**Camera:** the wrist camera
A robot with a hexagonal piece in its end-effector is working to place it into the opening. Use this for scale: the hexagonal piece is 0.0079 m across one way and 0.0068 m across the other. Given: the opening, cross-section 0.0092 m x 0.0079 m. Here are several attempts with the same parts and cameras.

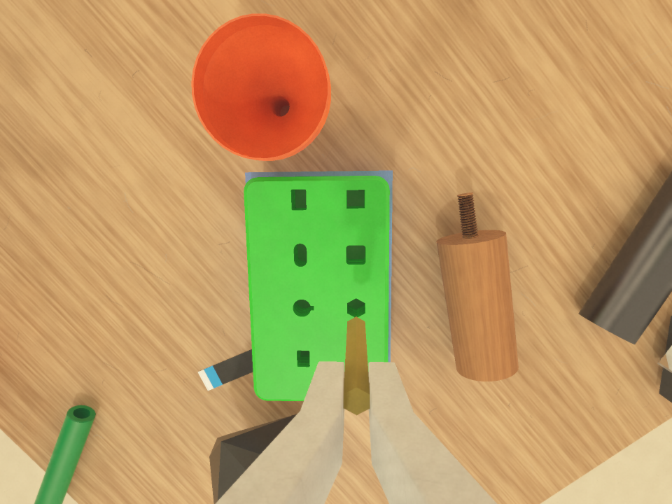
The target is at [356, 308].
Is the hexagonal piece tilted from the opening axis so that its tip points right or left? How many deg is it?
0°
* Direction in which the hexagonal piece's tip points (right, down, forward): [0.05, -0.18, 0.98]

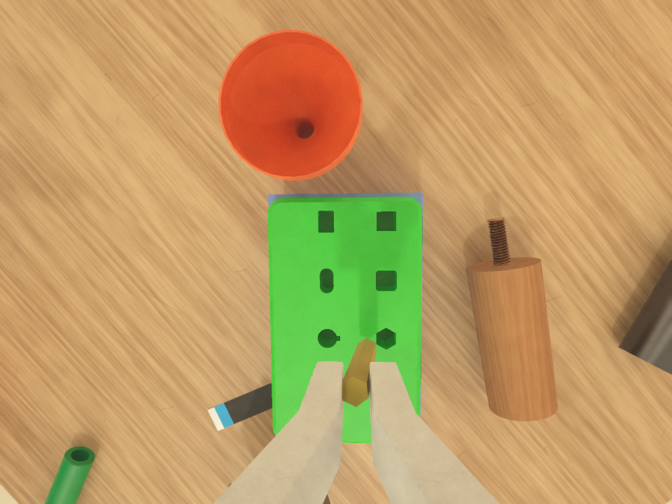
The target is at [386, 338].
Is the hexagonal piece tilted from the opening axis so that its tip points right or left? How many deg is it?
Right, 4°
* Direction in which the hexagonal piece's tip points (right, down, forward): [0.13, 0.02, 0.99]

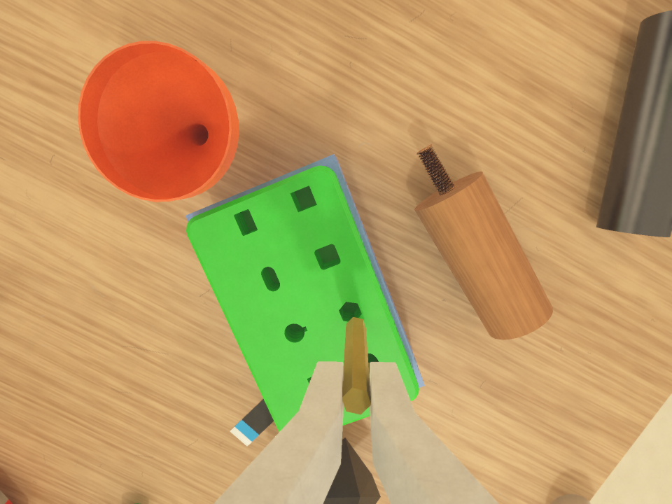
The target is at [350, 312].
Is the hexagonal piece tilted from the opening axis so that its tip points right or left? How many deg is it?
Right, 1°
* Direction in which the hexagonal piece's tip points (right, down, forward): [0.05, -0.18, 0.98]

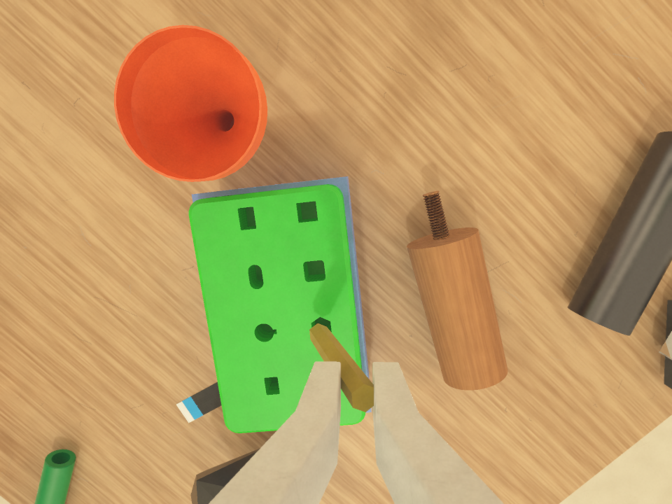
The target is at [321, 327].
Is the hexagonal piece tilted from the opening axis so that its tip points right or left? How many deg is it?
Left, 16°
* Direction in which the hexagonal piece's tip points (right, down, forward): [-0.26, -0.13, 0.96]

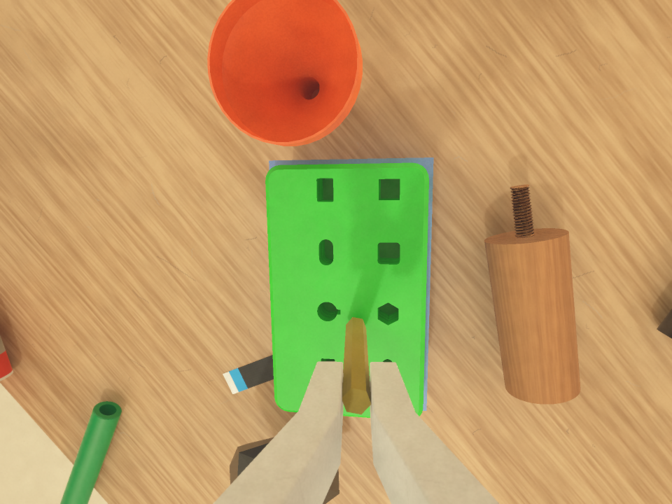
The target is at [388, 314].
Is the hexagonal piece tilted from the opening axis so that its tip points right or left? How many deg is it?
Left, 6°
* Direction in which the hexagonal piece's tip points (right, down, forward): [0.05, -0.18, 0.98]

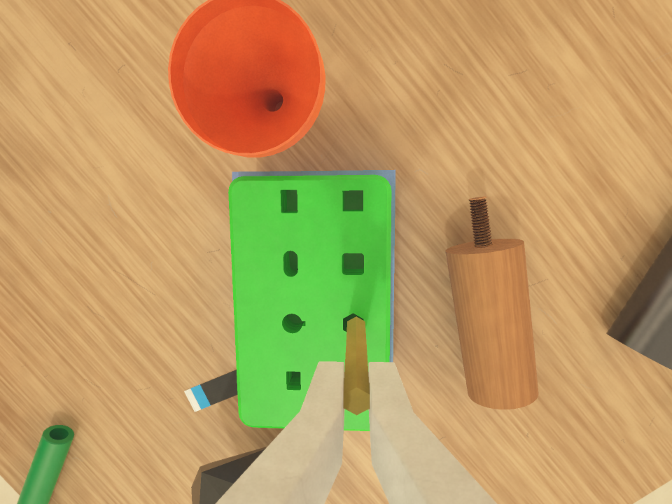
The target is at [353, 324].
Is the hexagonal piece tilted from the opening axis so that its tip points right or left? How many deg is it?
Left, 2°
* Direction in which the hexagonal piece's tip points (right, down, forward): [0.05, -0.18, 0.98]

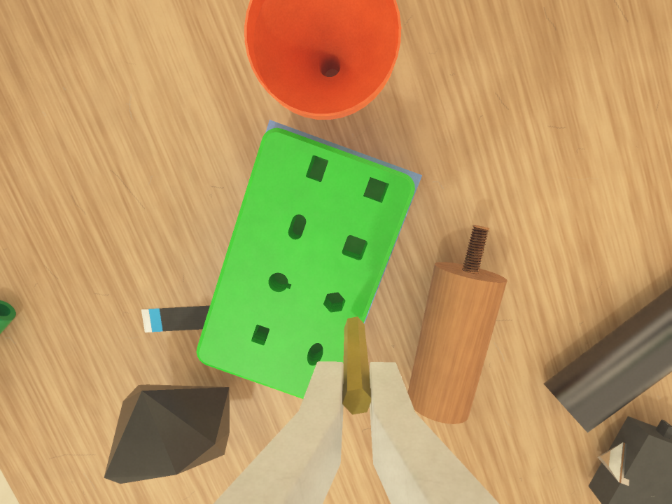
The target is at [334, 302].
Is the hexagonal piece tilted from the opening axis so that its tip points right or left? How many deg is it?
Left, 1°
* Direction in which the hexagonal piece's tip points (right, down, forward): [0.03, -0.19, 0.98]

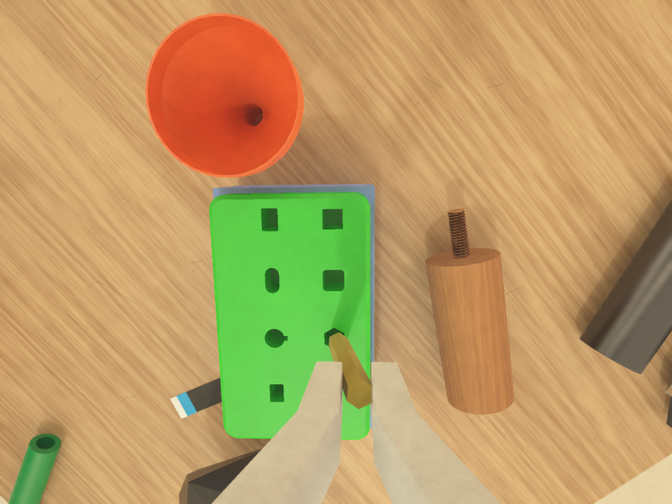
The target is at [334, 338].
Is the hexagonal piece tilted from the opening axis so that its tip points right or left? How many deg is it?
Left, 7°
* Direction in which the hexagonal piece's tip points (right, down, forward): [-0.10, -0.03, 0.99]
